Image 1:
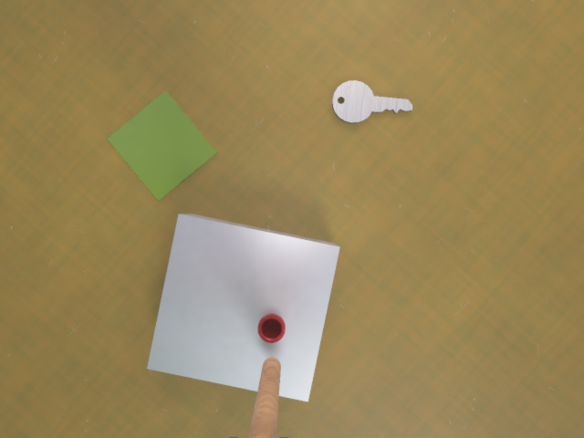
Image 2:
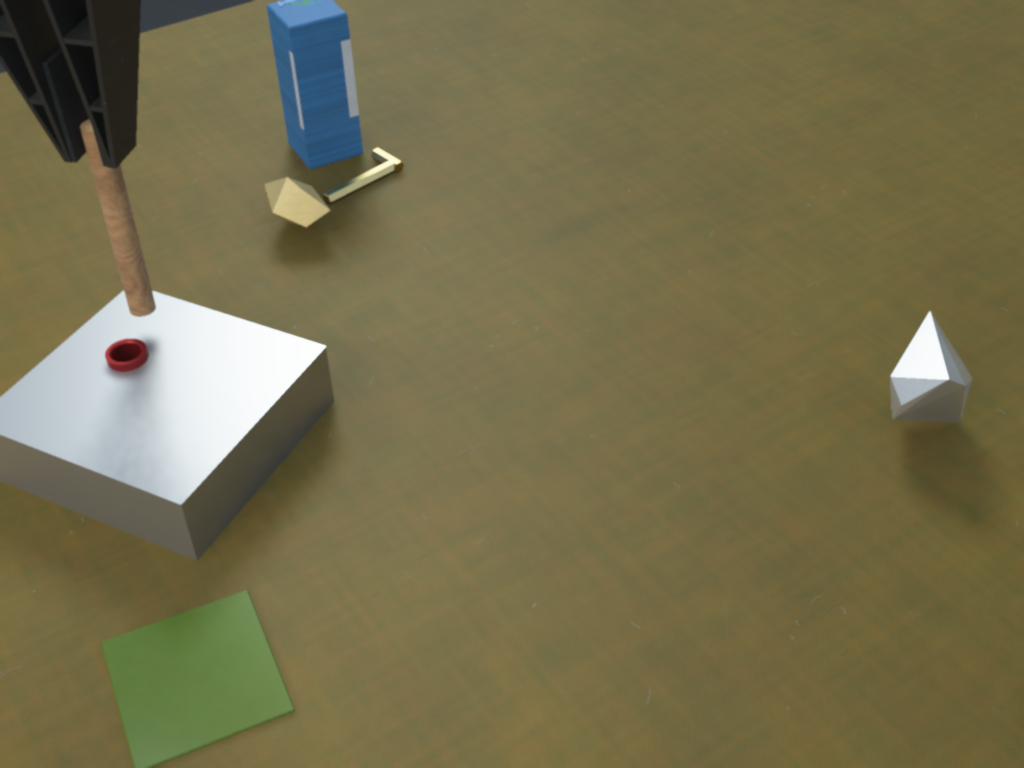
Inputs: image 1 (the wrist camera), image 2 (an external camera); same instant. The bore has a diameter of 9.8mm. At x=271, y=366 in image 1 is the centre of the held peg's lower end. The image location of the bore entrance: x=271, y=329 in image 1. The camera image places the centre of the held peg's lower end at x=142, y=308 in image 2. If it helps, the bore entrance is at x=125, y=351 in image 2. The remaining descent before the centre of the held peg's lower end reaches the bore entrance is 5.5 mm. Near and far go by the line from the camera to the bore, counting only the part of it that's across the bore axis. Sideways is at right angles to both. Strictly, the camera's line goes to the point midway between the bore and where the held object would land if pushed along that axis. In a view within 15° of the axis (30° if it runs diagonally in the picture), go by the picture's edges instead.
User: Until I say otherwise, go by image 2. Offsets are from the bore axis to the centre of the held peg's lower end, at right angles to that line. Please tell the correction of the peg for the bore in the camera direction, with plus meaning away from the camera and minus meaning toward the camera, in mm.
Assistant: -13 mm
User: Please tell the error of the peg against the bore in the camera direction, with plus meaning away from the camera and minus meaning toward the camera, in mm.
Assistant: +13 mm
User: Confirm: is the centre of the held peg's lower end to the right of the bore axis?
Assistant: Yes
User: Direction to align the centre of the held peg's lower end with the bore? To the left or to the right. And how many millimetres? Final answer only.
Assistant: Left, 9 mm
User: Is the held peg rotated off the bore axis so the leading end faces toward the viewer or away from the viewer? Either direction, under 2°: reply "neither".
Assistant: neither
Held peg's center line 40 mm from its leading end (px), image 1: x=264, y=420
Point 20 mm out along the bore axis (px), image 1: x=268, y=344
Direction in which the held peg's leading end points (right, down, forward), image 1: [0.00, -0.03, 1.00]
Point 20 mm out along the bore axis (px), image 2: x=111, y=303
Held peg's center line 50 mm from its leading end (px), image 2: x=109, y=179
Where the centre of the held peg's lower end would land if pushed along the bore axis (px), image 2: x=146, y=321
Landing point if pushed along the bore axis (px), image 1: x=272, y=361
